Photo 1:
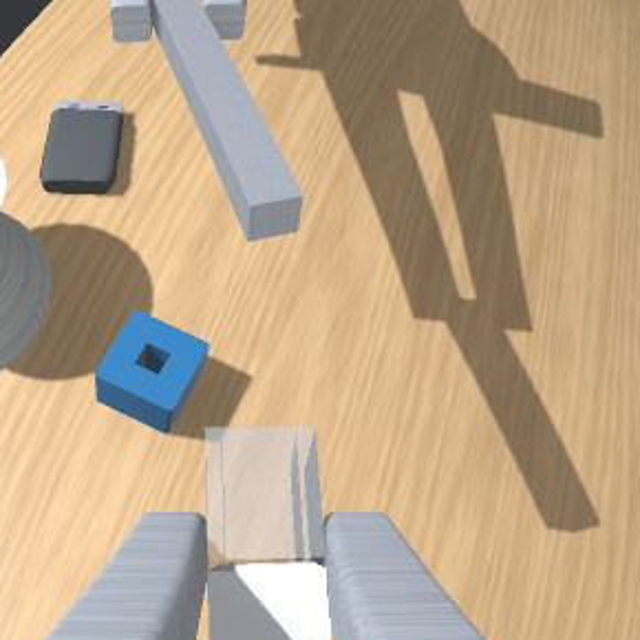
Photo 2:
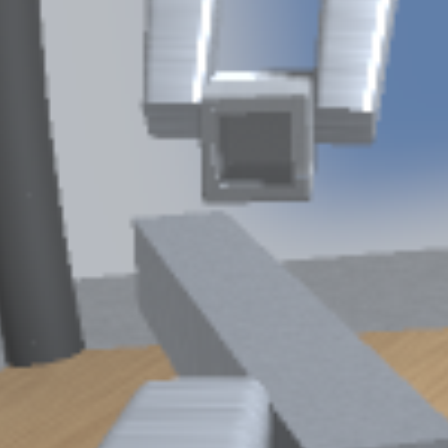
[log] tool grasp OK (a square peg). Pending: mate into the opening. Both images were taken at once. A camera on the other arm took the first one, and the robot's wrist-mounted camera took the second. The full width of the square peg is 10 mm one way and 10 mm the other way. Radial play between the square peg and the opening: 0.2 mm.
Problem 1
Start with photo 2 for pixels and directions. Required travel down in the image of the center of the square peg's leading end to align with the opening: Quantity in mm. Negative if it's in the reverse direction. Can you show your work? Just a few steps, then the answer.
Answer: Tip at [180, 259], opening at [254, 149]
Gap along the axis ≈ 48.5 mm
Pushed straight in, it lands at [218, 178]
Its miss has a component of 28.3 px down in the image
Scale that way ≈ 7.03 px/mm
Offset = 28.3 / 7.03 = 4.0 mm
=> -4.0
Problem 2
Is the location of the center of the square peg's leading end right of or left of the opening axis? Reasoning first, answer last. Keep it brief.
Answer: Tip at [180, 259], opening at [254, 149]
Gap along the axis ≈ 48.5 mm
Pushed straight in, it lands at [218, 178]
Its miss has a component of 37.1 px left
Scale that way ≈ 7.14 px/mm
Offset = 37.1 / 7.14 = 5.2 mm
=> left
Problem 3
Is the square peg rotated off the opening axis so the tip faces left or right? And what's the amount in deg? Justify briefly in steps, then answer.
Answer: Tip at [180, 259]
50 mm back along its center line: [287, 393]
If it were straight, that would be at [112, 409]
The difference has a component of 173.0 px right
At about 12.68 px/mm, that's 173.0 / 12.68 = 13.6 mm
Its back end leans asin(13.6 / 50) = 16° that way, so its tip points left
=> left, 16°
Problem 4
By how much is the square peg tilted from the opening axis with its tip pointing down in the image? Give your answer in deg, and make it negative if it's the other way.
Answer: 1
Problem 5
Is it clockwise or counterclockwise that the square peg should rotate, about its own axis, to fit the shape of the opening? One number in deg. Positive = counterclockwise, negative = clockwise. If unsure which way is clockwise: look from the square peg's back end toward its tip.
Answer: 0
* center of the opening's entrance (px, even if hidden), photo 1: [257, 448]
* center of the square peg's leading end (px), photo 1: [274, 219]
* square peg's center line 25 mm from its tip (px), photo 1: [234, 134]
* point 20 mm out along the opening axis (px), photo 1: [252, 334]
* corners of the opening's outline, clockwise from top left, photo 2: [216, 114], [290, 111], [293, 185], [219, 187]
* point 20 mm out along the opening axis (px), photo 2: [244, 175]
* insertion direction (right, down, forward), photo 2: [0.00, -0.32, 0.95]
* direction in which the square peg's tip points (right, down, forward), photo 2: [-0.28, -0.30, 0.91]
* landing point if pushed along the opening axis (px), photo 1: [291, 458]
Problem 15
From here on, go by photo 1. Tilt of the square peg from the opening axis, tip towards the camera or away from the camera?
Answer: away
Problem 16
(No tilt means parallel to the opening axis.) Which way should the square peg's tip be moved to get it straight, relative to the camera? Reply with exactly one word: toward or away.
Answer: toward
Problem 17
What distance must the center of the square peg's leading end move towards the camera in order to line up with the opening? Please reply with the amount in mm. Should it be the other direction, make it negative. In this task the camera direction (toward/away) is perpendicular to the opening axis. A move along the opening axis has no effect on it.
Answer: 4.4
